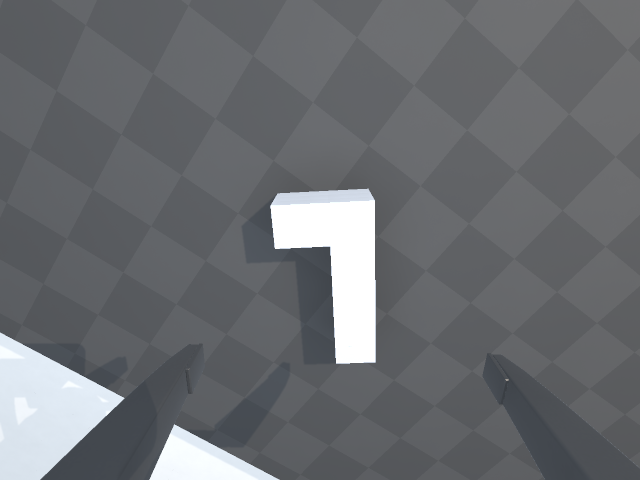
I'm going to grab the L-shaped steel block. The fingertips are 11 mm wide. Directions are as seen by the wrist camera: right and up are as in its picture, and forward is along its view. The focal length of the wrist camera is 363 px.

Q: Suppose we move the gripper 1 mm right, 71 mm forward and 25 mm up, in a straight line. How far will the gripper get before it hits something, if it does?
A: All the way

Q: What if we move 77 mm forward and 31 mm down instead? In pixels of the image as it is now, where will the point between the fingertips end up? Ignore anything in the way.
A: (335, 368)

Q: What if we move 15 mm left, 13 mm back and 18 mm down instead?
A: (301, 424)
